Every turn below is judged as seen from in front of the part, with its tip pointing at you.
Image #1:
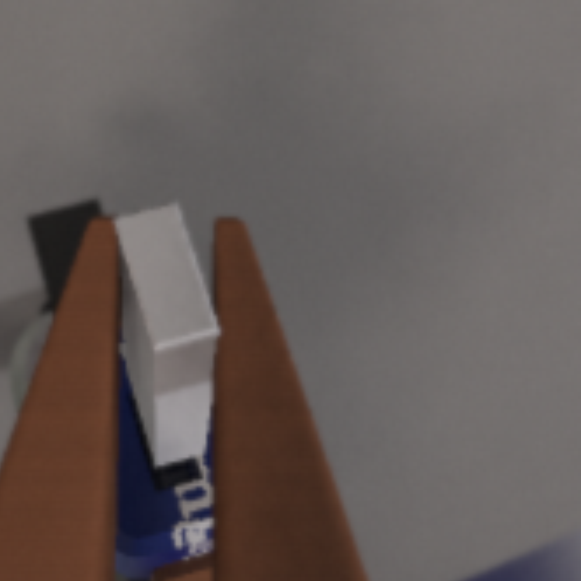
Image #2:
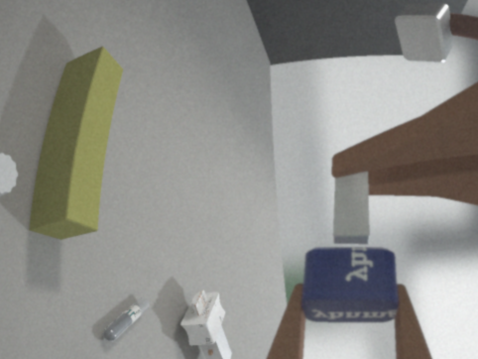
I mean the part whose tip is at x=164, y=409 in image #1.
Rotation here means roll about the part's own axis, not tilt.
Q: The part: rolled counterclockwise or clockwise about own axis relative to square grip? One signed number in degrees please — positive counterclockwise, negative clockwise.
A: -17
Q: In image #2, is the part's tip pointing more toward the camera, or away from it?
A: toward
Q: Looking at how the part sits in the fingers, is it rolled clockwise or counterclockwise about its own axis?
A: clockwise
